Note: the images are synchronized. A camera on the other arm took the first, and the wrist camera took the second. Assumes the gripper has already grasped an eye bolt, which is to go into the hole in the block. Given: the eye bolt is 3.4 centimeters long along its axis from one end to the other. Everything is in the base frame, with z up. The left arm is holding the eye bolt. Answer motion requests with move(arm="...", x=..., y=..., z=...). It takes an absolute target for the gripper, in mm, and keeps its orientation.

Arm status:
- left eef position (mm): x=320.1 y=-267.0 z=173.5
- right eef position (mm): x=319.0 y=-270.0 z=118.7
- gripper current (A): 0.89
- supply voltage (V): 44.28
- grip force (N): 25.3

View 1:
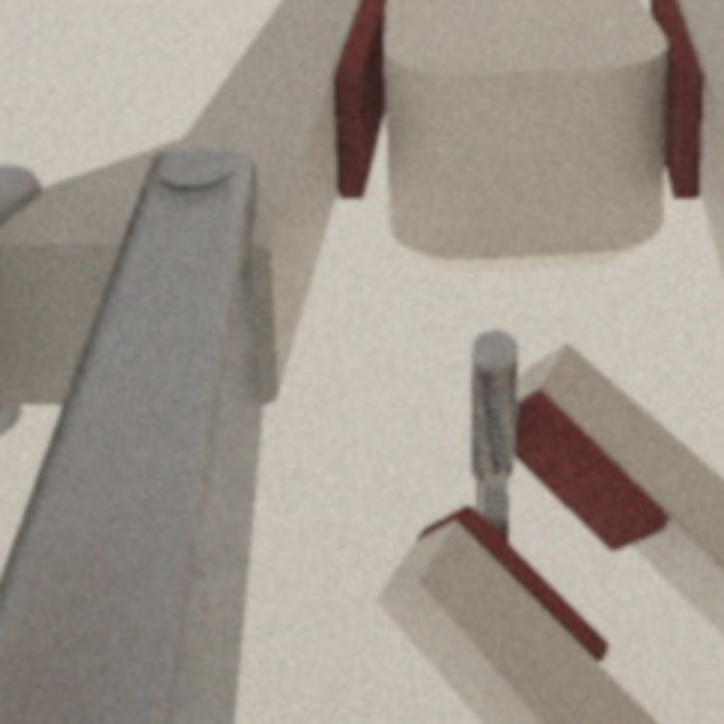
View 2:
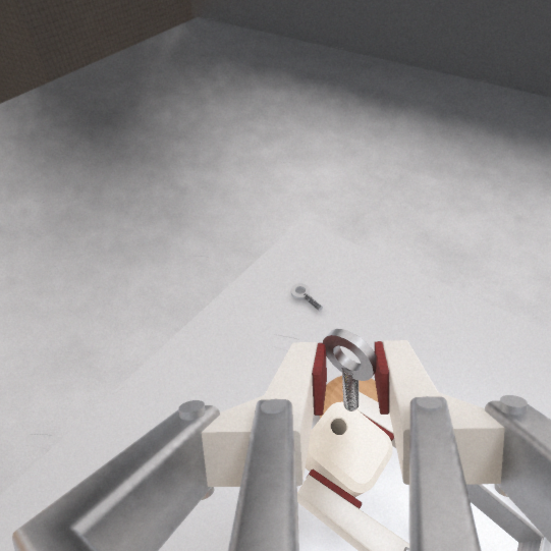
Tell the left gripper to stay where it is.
move(arm="left", x=320.1, y=-267.0, z=173.5)
